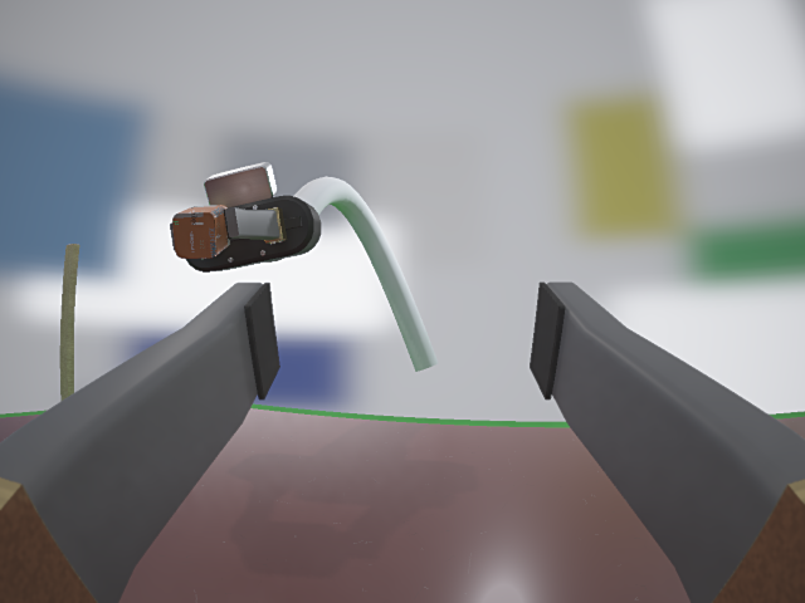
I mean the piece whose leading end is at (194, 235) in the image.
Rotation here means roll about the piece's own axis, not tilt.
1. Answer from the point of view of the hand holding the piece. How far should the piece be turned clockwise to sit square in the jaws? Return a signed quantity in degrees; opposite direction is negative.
11

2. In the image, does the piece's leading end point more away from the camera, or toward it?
toward

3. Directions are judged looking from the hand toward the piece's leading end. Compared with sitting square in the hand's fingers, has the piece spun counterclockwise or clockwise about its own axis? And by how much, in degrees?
11° counterclockwise

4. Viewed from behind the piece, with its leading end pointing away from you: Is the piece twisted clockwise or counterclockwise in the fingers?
counterclockwise
